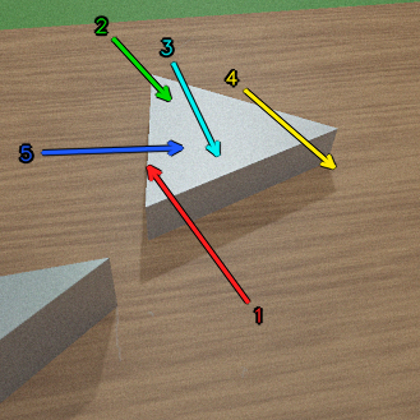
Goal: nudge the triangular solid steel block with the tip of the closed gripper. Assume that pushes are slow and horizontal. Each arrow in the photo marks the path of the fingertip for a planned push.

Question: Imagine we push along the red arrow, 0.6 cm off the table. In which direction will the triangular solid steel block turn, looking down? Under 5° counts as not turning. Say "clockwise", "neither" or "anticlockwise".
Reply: clockwise

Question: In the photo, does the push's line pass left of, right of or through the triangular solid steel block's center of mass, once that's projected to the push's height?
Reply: Left of it

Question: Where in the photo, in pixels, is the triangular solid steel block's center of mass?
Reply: (211, 147)

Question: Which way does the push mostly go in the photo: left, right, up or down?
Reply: up

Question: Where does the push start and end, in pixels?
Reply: From (247, 301) to (149, 167)
